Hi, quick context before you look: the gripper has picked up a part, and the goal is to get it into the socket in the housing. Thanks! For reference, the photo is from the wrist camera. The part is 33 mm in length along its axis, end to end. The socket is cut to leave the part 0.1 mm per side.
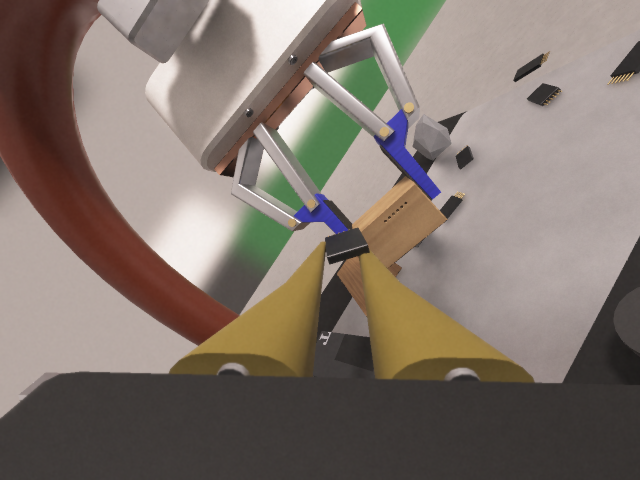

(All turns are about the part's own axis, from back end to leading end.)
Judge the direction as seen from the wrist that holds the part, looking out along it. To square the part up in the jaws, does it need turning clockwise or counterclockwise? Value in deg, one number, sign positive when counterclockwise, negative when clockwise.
-16
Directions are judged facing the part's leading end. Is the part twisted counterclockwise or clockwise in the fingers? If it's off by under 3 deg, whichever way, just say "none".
clockwise
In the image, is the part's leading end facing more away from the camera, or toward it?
away
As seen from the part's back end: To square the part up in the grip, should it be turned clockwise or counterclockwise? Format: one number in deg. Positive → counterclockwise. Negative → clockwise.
-16
